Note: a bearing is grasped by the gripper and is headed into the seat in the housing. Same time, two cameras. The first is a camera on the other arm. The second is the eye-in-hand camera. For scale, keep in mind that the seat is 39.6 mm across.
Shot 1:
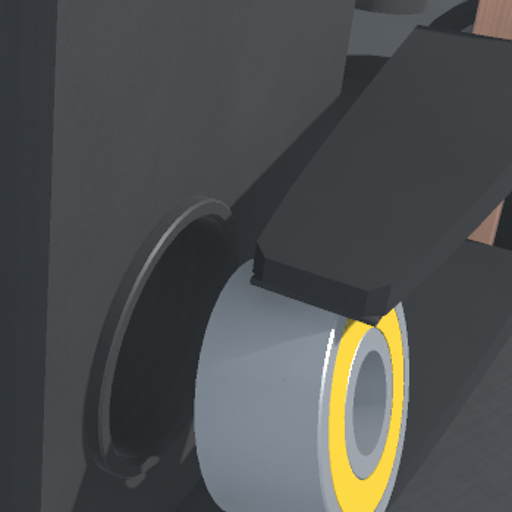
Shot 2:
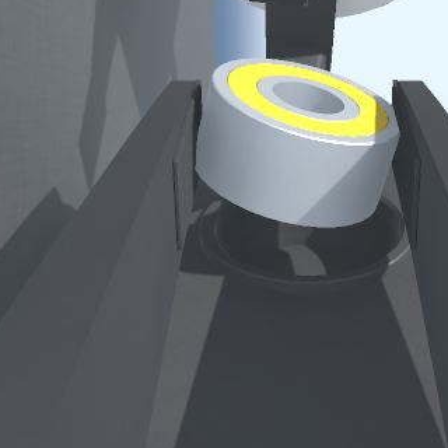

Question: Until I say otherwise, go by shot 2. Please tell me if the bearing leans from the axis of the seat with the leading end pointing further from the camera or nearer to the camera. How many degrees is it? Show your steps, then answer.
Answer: If it were straight, the bearing would be seen about 63° from end-on
It's seen about 64° from end-on
Its back end leans 64 - 63 = 1° further from the camera, so its leading end points nearer to the camera
Answer: Nearer, 1 degree

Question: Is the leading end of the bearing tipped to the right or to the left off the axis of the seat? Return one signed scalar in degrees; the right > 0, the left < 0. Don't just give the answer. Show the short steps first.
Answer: Leading end at (286, 175)
10 mm back along its center line: (298, 132)
If it were straight, that would be at (285, 130)
The difference has a component of 12.6 px to the right
At about 4.98 px/mm, that's 12.6 / 4.98 = 2.5 mm
Its back end leans asin(2.5 / 10) = 14° that way, so its leading end points to the left
Answer: -14

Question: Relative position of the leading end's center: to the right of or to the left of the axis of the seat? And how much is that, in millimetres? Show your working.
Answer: Leading end at (286, 175), seat at (307, 221)
Gap along the axis ≈ 12.4 mm
Pushed straight in, it lands at (286, 228)
Its miss has a component of 21.1 px to the left
Scale that way ≈ 4.73 px/mm
Offset = 21.1 / 4.73 = 4.5 mm
Answer: Left, 4.5 mm

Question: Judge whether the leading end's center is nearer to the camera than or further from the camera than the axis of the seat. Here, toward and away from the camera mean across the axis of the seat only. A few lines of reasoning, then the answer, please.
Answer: Shot 2: leading end at (286, 175), seat at (307, 221)
Shot 1: leading end at (255, 382), seat at (178, 339)
Let g be the gap along the axis, d the offset away from shot 2's camera, and s the offset to the right in shot 2
s ≈ -4.5 mm
In shot 2 it looks 9.3 mm out along the axis: 0.87 g + 0.5 d + 0.01 s = 9.3
In shot 1 it looks 13.3 mm out along the axis: 0.94 g - 0.28 d - 0.21 s = 13.3
Solving: g = 12.3 mm, d = -2.8 mm
Answer: Nearer
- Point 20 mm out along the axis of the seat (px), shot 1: (300, 386)
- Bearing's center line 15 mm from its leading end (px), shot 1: (351, 399)
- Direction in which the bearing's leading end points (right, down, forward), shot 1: [-0.80, -0.01, 0.59]
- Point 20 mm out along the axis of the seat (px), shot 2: (307, 135)
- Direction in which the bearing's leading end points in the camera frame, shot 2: [-0.25, 0.90, 0.35]
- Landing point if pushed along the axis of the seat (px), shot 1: (184, 354)

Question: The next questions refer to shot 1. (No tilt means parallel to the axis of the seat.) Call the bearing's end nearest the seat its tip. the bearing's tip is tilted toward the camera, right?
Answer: no

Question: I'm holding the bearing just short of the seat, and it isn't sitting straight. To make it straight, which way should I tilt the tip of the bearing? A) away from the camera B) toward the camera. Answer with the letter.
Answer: B
